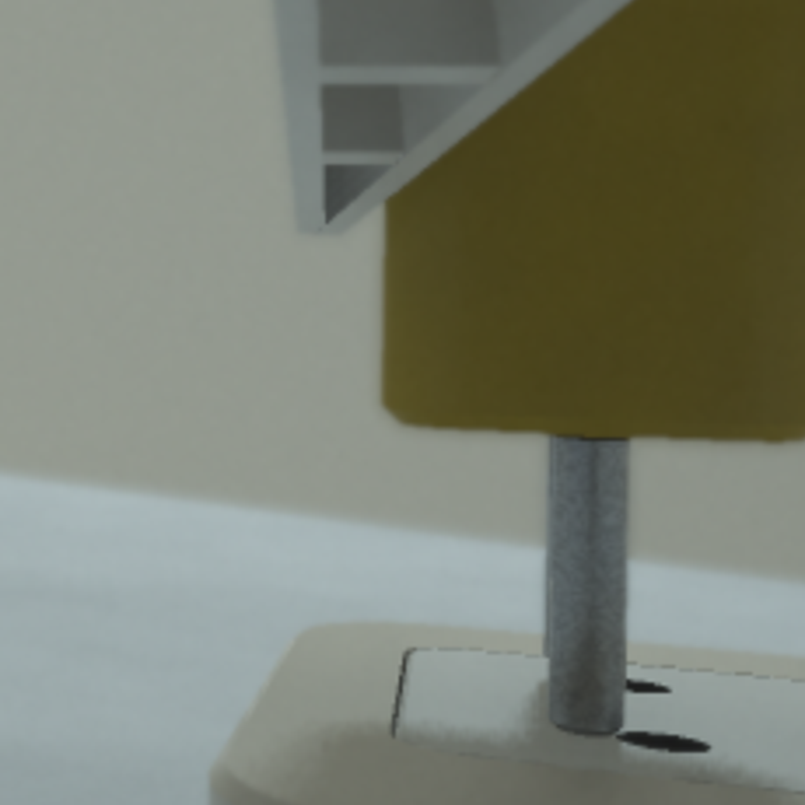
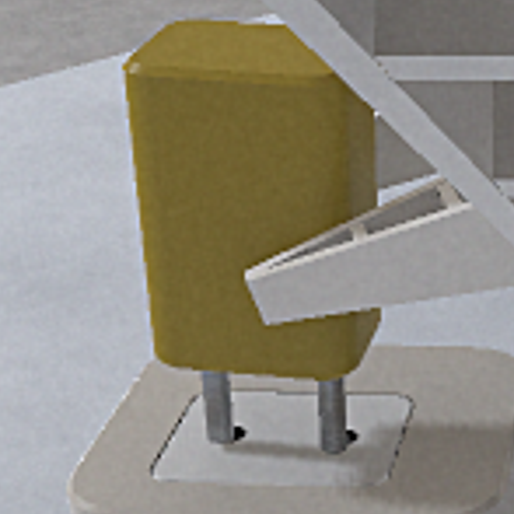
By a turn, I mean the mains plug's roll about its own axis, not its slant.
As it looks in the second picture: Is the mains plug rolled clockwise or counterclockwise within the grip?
clockwise
